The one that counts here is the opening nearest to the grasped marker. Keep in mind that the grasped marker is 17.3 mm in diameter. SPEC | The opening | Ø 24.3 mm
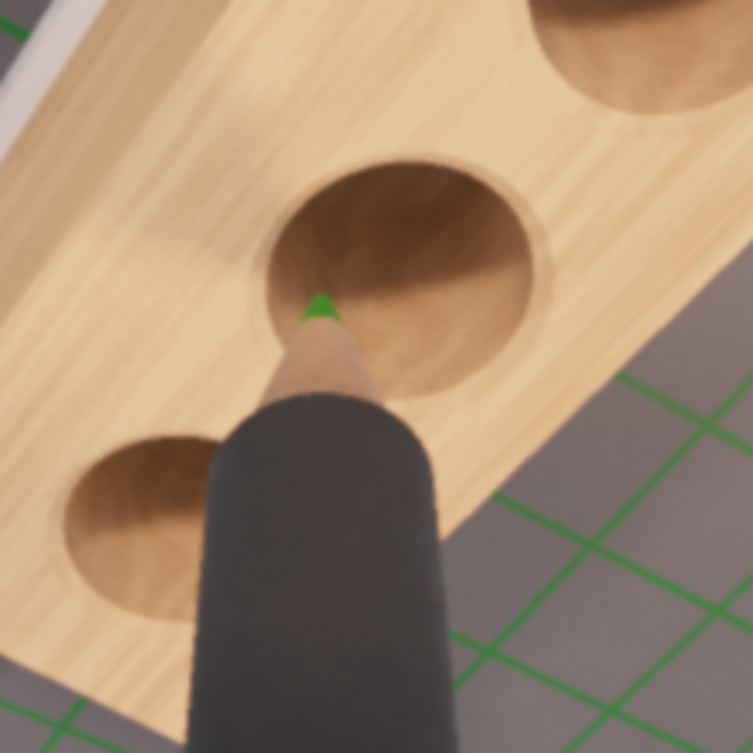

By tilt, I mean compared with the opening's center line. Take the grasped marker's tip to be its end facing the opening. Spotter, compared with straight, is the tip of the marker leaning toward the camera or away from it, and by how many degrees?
Away from the camera, 2.1°
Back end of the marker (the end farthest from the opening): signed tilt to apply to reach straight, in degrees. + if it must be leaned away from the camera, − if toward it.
2.1°
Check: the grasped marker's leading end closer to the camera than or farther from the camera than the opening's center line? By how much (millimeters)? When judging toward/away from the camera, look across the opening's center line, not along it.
closer, 1.2 mm
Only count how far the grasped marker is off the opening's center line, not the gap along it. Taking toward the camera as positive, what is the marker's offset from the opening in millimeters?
1.2 mm
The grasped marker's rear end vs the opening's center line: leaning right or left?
left
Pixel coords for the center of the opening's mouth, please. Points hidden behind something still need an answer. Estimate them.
[400, 296]
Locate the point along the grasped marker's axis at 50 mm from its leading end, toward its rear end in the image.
[320, 671]
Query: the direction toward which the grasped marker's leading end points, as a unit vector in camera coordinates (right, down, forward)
[0.05, -0.67, 0.74]
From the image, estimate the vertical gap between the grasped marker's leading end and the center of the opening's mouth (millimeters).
1.2 mm
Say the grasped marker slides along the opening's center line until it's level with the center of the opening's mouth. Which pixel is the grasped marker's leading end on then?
[320, 295]
